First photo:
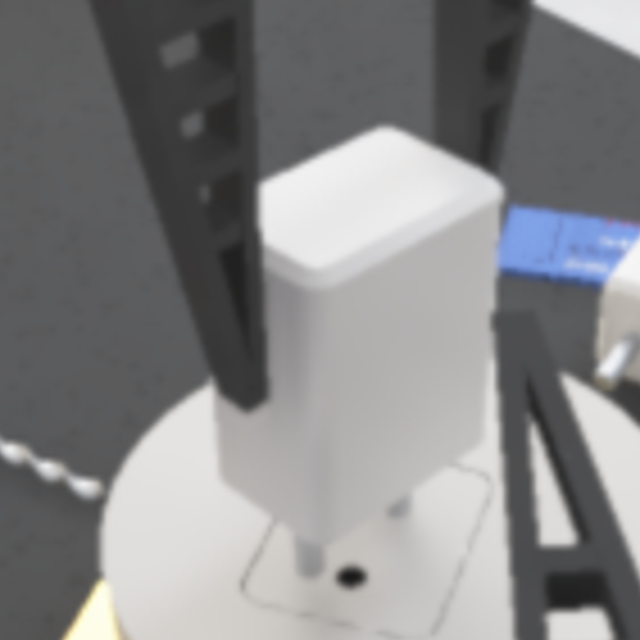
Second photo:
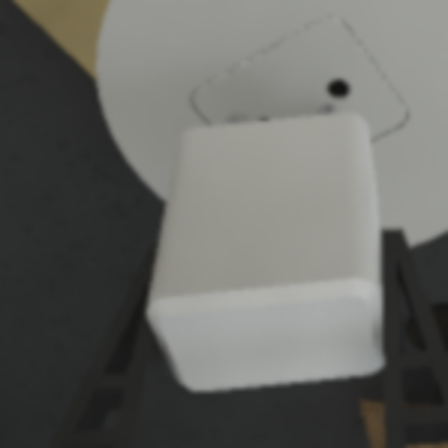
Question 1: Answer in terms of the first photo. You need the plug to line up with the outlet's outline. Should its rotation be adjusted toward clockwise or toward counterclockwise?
It should be adjusted toward counterclockwise.

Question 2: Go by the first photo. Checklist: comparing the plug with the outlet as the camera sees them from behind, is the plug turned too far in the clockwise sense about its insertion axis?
Yes

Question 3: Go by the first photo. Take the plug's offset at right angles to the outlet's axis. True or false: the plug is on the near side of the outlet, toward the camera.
True

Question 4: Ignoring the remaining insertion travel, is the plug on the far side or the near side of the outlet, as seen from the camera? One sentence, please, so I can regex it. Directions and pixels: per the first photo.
It is on the near side.

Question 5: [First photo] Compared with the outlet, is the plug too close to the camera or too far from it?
Too close

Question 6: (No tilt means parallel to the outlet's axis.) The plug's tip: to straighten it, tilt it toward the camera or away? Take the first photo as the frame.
Away, by 2°.

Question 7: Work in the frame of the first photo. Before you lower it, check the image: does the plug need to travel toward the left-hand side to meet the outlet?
No

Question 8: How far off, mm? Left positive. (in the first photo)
2.5 mm
